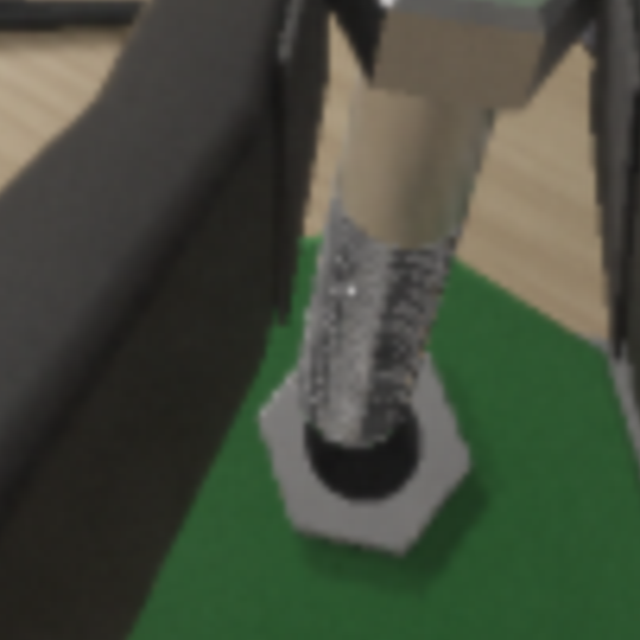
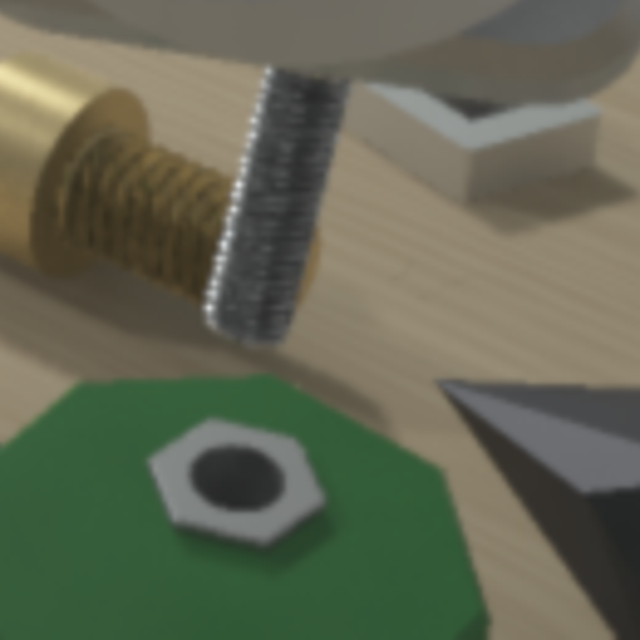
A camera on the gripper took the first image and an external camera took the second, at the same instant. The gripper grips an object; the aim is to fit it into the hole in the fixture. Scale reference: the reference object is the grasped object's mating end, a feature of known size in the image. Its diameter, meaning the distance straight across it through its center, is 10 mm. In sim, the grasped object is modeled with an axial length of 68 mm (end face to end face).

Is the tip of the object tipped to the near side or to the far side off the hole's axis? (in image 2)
Near side
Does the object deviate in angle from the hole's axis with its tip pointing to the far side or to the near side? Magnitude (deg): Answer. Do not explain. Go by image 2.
Near side, 13 deg
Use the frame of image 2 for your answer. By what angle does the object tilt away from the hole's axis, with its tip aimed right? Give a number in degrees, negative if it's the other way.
-8
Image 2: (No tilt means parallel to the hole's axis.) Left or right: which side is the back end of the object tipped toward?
Right
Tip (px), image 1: [351, 390]
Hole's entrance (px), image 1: [363, 438]
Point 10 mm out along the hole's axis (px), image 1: [359, 419]
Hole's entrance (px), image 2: [237, 478]
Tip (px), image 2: [246, 326]
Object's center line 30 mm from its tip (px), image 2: [304, 94]
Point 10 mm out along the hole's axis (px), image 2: [242, 414]
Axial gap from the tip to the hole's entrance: 23.3 mm
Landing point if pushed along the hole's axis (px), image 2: [234, 477]
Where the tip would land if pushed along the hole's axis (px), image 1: [360, 438]
